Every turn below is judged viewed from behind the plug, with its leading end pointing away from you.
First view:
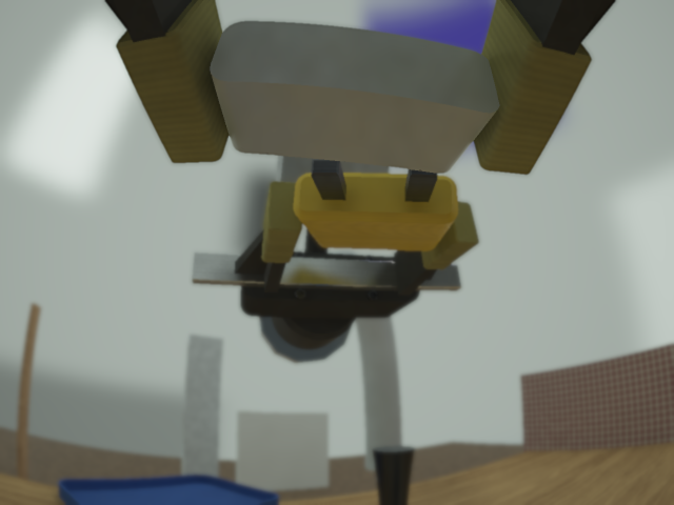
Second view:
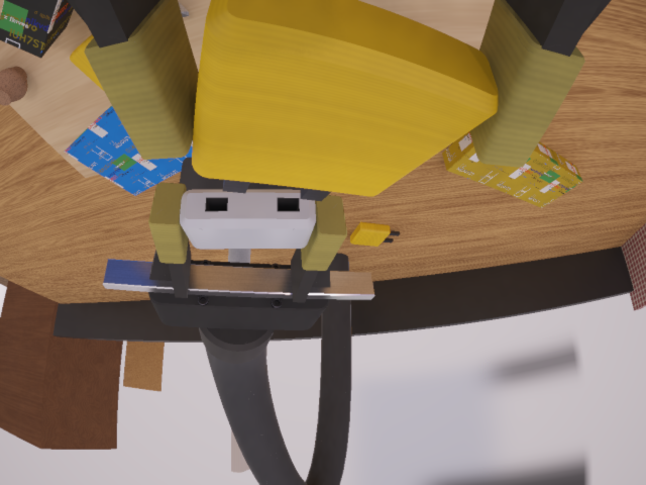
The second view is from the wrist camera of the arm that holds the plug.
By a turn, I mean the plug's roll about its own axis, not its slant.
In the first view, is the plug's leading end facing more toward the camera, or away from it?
Toward
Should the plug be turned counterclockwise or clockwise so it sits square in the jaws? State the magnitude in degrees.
Clockwise, 2.9°
